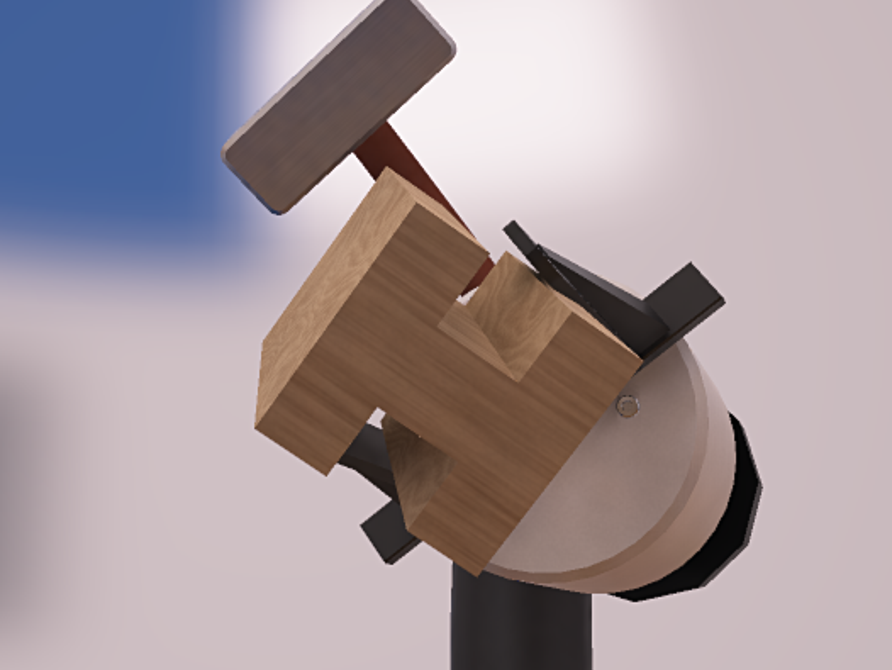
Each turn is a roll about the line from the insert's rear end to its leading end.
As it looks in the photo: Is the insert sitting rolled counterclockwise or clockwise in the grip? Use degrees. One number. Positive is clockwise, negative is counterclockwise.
-14

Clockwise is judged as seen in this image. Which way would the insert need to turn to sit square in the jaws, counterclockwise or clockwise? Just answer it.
clockwise
